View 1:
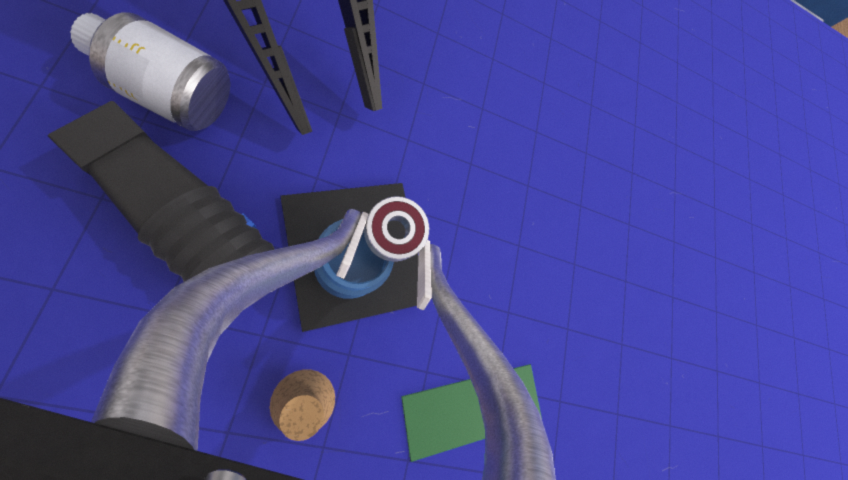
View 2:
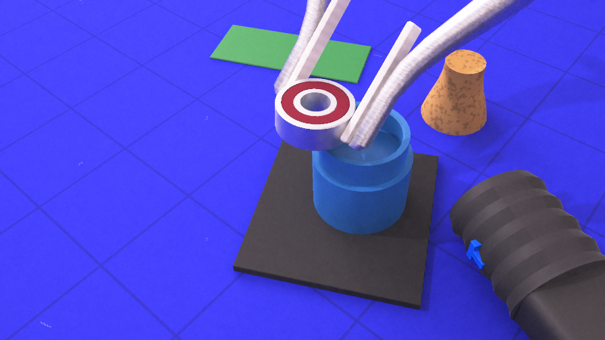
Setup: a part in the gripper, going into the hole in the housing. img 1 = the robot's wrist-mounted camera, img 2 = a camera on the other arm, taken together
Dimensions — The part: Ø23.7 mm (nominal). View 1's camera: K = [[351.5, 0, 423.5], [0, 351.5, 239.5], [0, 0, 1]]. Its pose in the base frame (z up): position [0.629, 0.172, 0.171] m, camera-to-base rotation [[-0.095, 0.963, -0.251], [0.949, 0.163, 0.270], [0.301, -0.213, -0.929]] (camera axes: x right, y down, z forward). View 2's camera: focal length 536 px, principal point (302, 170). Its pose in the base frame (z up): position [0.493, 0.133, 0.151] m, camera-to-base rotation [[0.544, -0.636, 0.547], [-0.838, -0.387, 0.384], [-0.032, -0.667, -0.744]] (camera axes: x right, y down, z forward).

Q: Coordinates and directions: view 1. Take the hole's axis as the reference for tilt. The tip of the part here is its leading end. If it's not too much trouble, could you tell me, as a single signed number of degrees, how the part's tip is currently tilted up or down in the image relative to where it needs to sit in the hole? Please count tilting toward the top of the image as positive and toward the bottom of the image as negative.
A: +4°
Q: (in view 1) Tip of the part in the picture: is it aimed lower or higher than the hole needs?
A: higher
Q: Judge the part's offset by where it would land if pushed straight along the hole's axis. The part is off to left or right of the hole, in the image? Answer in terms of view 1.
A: Right
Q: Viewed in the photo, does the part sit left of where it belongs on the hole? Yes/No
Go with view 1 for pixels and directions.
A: No
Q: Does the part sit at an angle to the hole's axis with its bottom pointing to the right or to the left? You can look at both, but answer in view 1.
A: Right
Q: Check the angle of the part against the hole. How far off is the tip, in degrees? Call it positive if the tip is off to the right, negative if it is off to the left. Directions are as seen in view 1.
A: +2°
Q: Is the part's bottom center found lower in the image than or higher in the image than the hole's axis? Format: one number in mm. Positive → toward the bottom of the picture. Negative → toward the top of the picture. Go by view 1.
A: -8
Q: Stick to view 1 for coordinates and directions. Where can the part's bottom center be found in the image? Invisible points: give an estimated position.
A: (394, 231)
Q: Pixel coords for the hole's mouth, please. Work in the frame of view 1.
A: (358, 251)
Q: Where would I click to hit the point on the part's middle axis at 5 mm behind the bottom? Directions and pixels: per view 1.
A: (396, 229)
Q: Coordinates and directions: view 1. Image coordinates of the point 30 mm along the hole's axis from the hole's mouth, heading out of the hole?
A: (370, 234)
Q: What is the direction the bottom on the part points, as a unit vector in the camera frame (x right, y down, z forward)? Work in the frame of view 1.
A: [-0.27, 0.15, 0.95]
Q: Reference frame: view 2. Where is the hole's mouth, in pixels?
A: (363, 131)
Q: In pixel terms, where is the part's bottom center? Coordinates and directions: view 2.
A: (314, 124)
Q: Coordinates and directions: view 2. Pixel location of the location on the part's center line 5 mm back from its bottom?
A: (315, 111)
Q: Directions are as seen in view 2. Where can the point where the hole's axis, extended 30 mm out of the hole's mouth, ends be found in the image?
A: (369, 51)
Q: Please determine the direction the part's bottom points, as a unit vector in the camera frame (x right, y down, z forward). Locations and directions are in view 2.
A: [-0.02, 0.70, 0.72]
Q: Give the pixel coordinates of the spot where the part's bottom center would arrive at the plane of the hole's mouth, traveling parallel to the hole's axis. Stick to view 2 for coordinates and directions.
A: (314, 135)
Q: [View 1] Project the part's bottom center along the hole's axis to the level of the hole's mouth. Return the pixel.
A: (391, 234)
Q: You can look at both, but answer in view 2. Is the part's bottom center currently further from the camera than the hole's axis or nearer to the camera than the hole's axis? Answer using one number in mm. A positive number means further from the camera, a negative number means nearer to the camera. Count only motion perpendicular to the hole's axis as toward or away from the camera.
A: -2
